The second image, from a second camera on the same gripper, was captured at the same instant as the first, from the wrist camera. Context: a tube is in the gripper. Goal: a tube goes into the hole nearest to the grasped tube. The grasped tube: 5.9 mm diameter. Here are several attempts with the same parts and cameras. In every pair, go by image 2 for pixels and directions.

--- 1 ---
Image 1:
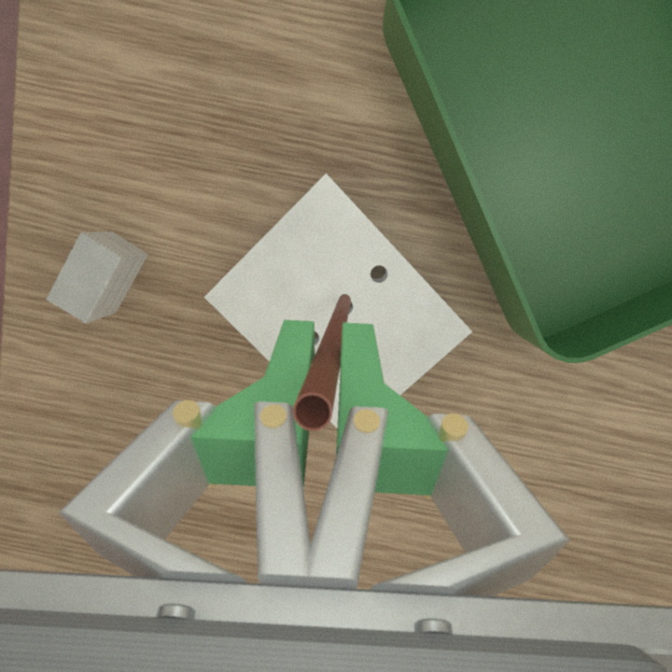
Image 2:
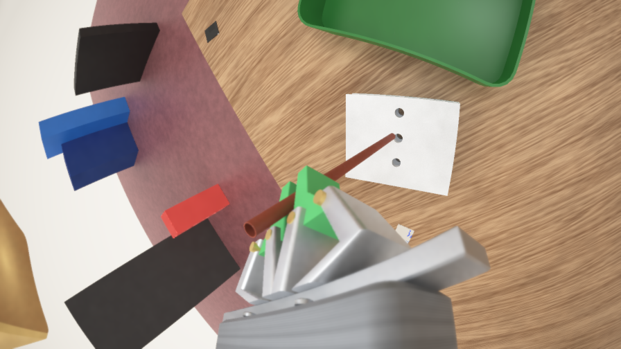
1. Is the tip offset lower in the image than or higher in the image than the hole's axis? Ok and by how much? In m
0.0035 m higher

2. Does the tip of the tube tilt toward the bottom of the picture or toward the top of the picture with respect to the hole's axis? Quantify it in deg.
0.9° down

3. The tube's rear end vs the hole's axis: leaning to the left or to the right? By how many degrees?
2.7° left
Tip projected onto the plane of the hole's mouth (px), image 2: (394, 134)

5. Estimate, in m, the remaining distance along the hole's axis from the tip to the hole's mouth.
Can't tell exactly from this far: roughly 0.0000 to 0.0230 m. A closer look would settle it.

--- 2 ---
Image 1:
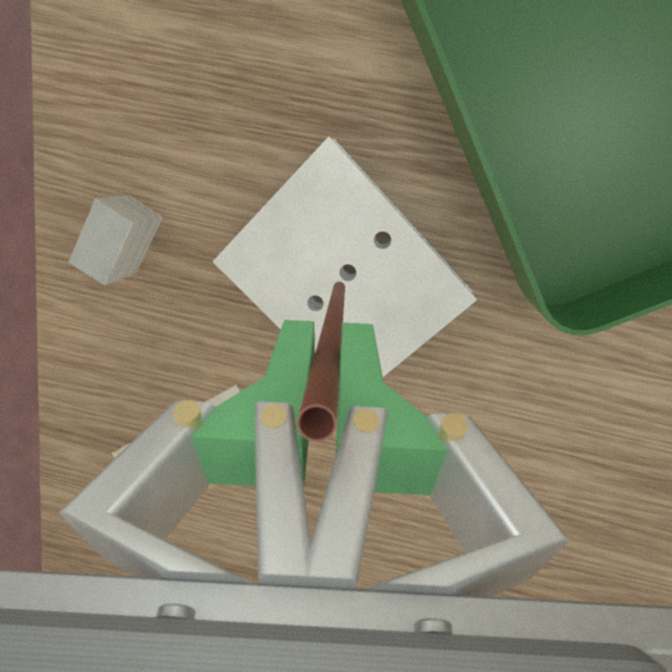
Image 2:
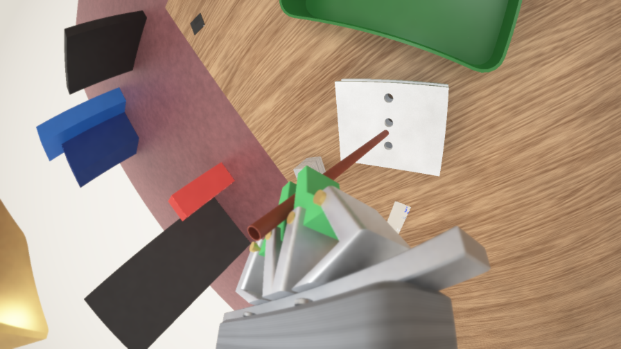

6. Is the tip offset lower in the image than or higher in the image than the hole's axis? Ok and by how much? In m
0.0044 m lower

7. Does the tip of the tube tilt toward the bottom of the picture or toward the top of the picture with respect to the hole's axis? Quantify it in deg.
8.5° down

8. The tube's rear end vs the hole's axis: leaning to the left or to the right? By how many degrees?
1.5° left
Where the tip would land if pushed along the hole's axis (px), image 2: (389, 127)
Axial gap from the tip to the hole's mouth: 0.0160 m

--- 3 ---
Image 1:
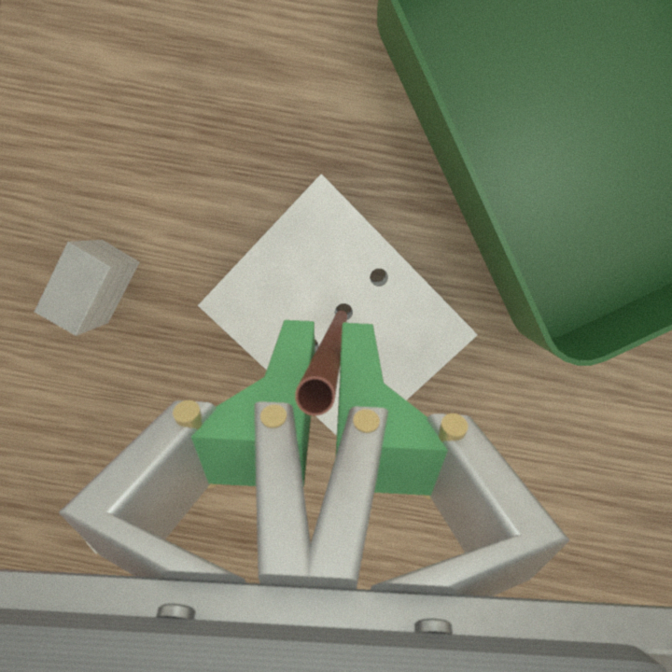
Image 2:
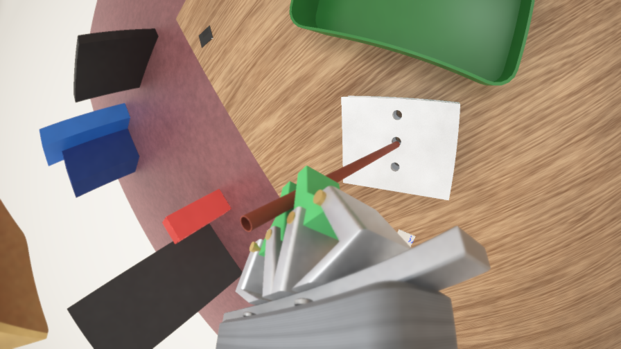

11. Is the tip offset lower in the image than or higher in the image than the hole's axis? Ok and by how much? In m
0.0023 m lower

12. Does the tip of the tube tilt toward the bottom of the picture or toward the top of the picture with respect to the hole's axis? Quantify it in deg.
3.8° down

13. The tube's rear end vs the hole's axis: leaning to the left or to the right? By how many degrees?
4.9° left
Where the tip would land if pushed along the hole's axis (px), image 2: (396, 144)

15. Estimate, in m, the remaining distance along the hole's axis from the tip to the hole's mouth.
Can't tell exactly from this far: roughly 0.0000 to 0.0130 m. A closer look would settle it.

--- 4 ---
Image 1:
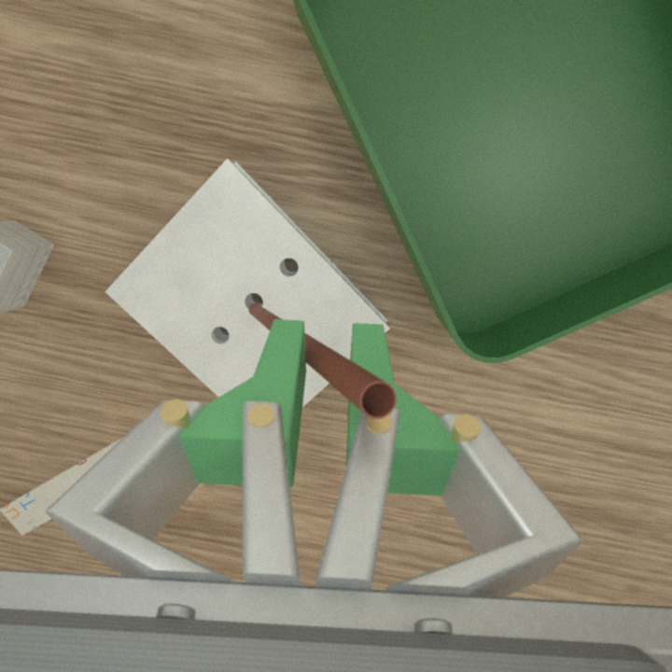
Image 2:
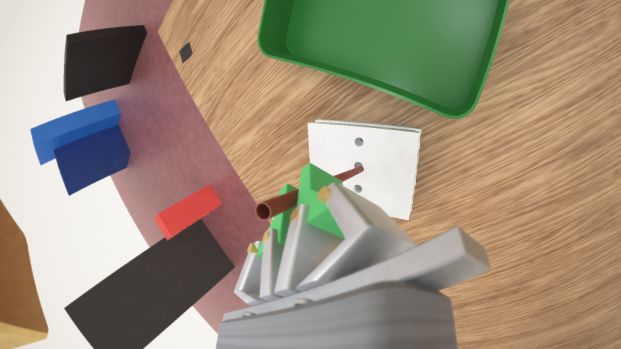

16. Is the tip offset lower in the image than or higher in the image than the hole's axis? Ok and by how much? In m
0.0019 m lower

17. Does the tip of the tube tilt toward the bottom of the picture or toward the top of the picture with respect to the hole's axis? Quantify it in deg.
17.5° down

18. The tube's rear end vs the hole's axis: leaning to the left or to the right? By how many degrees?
5.8° right
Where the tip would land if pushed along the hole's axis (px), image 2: (361, 168)
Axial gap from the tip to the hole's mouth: 0.0011 m

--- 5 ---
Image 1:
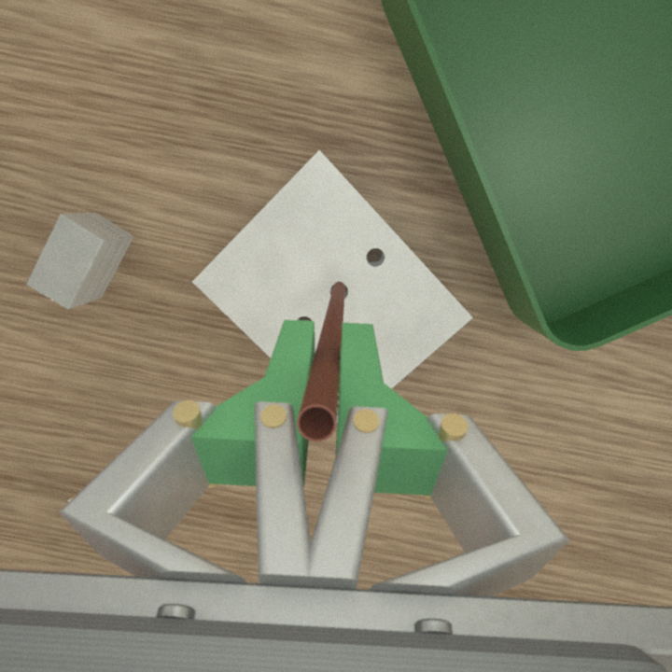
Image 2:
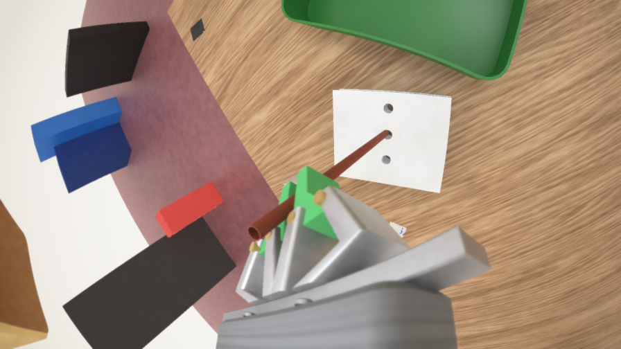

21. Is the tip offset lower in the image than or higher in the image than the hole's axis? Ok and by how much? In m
0.0015 m higher

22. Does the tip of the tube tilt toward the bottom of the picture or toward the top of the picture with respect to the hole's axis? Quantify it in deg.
1.4° down

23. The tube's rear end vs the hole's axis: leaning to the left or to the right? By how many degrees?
1.7° left
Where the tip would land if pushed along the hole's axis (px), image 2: (385, 132)

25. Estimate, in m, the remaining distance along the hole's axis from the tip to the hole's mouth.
Can't tell exactly from this far: roughly 0.0000 to 0.0130 m. A closer look would settle it.

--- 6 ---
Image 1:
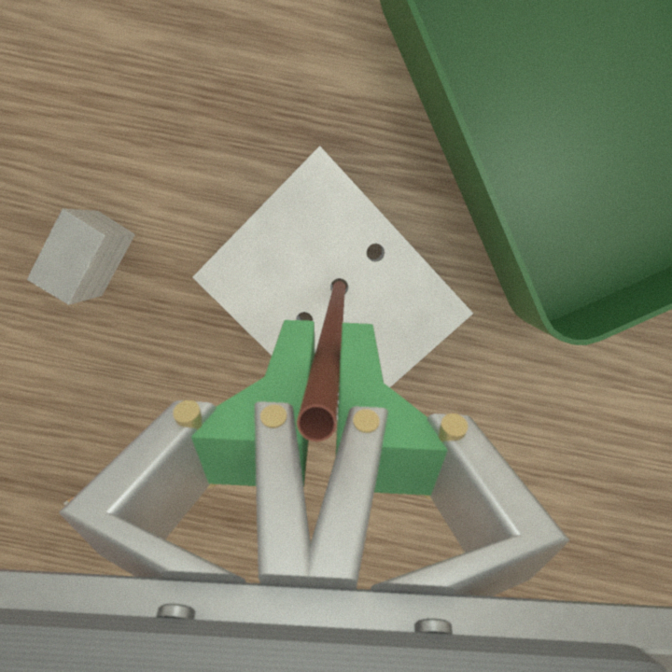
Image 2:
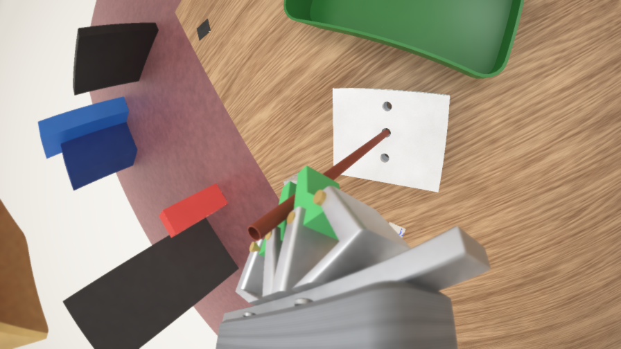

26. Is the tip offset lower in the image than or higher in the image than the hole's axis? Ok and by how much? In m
0.0000 m

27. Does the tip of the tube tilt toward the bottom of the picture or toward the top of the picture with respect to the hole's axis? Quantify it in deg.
0.0°

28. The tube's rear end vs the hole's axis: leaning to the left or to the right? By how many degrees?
0.0°
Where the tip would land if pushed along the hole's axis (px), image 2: (386, 132)

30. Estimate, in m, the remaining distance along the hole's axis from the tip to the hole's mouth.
Can't tell exactly from this far: roughly 0.0000 to 0.0130 m. A closer look would settle it.
